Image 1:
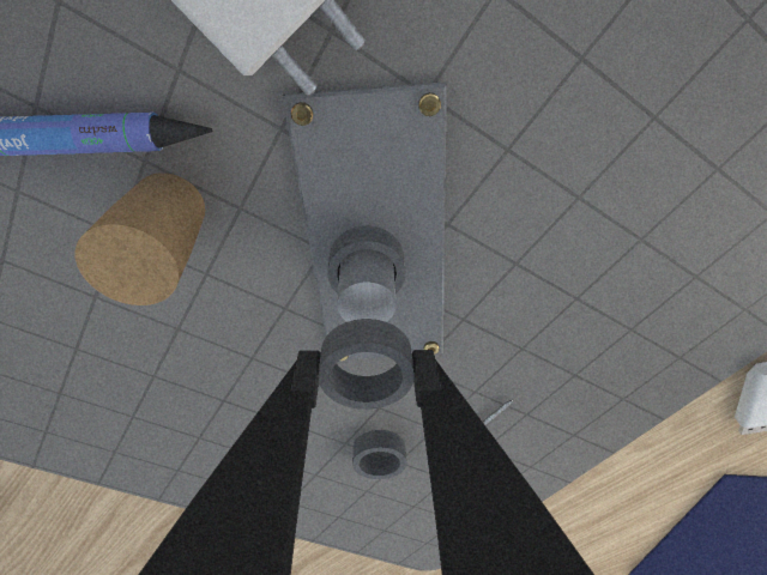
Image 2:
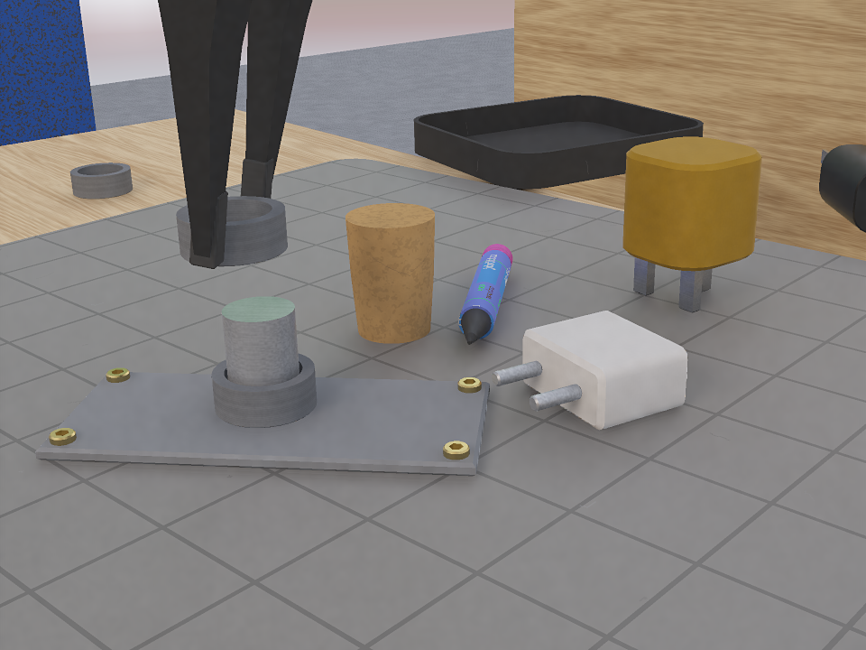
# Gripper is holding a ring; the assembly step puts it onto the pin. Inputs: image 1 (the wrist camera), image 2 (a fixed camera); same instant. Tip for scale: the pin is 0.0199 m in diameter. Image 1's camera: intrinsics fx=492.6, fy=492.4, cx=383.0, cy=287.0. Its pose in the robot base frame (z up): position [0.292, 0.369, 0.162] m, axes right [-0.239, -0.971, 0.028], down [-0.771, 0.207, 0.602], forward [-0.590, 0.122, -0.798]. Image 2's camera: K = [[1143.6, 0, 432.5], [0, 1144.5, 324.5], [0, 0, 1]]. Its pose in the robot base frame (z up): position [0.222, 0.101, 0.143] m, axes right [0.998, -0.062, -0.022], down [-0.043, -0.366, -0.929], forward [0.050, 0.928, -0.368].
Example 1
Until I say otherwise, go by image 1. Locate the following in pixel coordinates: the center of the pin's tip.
(366, 305)
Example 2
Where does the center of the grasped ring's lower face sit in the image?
(366, 352)
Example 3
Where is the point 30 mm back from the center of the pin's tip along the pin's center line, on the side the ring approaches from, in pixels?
(367, 371)
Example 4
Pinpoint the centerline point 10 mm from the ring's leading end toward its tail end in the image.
(366, 375)
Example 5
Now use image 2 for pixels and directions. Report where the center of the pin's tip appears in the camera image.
(258, 308)
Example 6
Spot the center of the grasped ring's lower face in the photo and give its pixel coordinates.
(234, 249)
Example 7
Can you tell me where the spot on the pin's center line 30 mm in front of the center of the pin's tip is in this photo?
(249, 202)
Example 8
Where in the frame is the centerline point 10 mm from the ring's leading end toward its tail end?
(231, 213)
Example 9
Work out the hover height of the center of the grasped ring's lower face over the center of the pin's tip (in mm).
16.7
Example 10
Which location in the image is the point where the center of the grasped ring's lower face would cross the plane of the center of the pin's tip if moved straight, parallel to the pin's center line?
(239, 307)
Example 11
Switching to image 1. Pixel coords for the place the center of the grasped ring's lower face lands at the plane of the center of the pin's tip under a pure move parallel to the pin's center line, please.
(366, 318)
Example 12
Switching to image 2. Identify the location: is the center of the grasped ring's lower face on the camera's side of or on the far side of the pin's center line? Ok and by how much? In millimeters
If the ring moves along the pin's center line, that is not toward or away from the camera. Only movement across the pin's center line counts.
2.2 mm to the far side
